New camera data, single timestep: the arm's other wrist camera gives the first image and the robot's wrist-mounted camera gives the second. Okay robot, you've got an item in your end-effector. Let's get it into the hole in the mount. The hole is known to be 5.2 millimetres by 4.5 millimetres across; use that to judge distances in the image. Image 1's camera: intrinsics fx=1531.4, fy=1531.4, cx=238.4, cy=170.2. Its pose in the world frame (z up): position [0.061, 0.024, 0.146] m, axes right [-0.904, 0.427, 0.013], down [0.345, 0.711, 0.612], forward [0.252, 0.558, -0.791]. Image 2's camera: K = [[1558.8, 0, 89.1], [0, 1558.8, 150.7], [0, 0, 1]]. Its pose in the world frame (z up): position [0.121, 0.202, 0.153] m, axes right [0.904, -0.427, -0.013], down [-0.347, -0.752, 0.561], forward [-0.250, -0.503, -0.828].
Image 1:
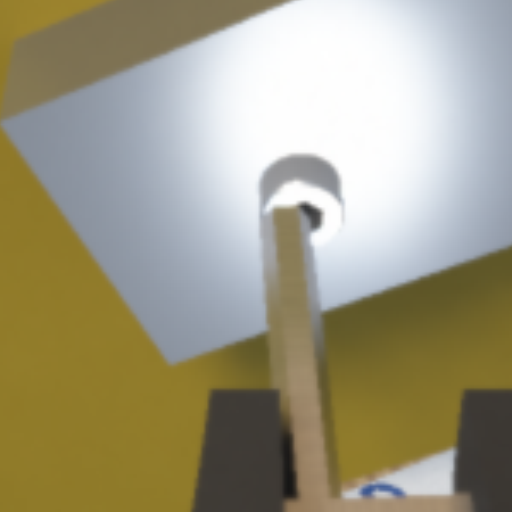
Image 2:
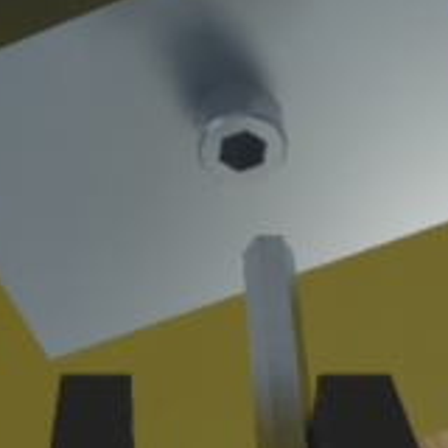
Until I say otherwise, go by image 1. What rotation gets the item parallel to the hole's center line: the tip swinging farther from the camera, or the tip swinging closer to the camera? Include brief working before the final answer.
Tip at (284, 219)
30 mm back along its center line: (309, 473)
If it were straight, that would be at (298, 455)
The difference has a component of 19.4 px farther from the camera
At about 8.27 px/mm, that's 19.4 / 8.27 = 2.3 mm
Its back end leans asin(2.3 / 30) = 4° that way, so its tip points closer to the camera
Answer: Farther
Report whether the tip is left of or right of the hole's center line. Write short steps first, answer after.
Tip at (284, 219), hole at (302, 218)
Gap along the axis ≈ 7.9 mm
Pushed straight in, it lands at (281, 169)
Its miss has a component of 17.7 px left
Scale that way ≈ 9.84 px/mm
Offset = 17.7 / 9.84 = 1.8 mm
Answer: Left
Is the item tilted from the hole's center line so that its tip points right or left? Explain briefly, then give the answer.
Tip at (284, 219)
30 mm back along its center line: (309, 473)
If it were straight, that would be at (298, 455)
The difference has a component of 9.9 px right
At about 12.3 px/mm, that's 9.9 / 12.3 = 0.8 mm
Its back end leans asin(0.8 / 30) = 2° that way, so its tip points left
Answer: Left
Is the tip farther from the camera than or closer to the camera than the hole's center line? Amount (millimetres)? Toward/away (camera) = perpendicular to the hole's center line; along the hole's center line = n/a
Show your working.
Image 1: tip at (284, 219), hole at (302, 218)
Image 2: tip at (268, 252), hole at (242, 151)
Let g be the gap along the axis, d the offset away from image 1's camera, and s the offset to the right in image 1
s ≈ -1.8 mm
In image 1 it looks -0.1 mm out along the axis: 0.64 g + 0.77 d + 0.01 s = -0.1
In image 2 it looks 10.0 mm out along the axis: 0.57 g - 0.82 d - 0.07 s = 10.0
Solving: g = 7.8 mm, d = -6.6 mm
Answer: 6.6 mm closer
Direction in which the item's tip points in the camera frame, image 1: [-0.05, -0.67, 0.74]
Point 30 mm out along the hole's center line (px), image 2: (267, 354)
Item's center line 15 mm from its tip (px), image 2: (277, 345)
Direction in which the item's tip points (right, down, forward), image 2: [0.05, -0.50, 0.87]
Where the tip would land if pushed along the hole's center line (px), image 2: (261, 204)
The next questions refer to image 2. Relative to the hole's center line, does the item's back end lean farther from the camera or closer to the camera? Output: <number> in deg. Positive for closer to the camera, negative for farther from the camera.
5
